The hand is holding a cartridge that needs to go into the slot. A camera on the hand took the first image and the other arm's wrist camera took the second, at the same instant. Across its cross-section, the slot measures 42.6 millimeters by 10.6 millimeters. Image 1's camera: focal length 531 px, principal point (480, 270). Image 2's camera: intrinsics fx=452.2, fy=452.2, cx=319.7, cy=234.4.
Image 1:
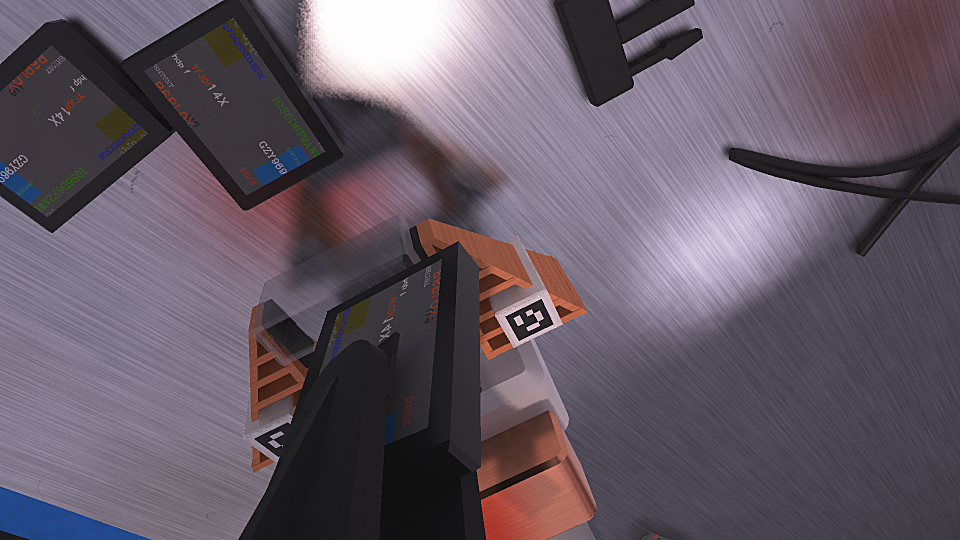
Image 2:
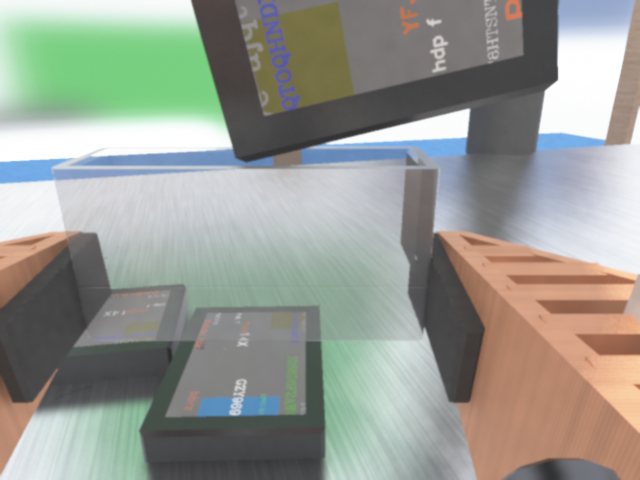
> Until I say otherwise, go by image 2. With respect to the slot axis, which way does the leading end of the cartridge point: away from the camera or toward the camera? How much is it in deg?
Away, 1 degree
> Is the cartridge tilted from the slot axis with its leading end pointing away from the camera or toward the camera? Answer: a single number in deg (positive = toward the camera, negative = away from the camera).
-1
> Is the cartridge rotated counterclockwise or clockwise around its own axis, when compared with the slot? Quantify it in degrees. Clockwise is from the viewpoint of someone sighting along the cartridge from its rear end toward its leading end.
Counterclockwise, 8 degrees
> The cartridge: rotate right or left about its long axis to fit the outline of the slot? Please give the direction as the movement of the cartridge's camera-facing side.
Left
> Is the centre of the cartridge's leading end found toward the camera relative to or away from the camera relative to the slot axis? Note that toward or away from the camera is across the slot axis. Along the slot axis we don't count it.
Away
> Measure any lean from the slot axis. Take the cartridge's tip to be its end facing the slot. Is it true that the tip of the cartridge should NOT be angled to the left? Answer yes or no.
no
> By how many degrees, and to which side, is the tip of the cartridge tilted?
12° to the right
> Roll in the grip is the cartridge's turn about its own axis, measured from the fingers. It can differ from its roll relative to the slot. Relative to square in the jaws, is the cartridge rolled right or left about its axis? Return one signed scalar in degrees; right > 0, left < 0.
-13
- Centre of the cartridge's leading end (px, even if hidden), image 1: (401, 286)
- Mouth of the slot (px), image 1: (341, 312)
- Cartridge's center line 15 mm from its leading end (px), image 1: (394, 327)
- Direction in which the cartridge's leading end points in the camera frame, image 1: [-0.01, -0.61, 0.79]
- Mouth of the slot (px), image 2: (253, 156)
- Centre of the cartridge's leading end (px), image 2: (391, 122)
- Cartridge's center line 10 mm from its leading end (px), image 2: (379, 41)
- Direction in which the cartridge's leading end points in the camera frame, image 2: [0.21, 0.91, 0.37]
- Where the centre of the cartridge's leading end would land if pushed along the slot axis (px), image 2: (389, 154)
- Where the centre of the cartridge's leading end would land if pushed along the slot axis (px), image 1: (400, 278)
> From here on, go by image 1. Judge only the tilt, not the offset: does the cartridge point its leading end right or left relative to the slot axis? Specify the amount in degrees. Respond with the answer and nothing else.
Right, 10 degrees
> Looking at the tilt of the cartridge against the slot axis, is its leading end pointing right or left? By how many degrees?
Right, 10 degrees
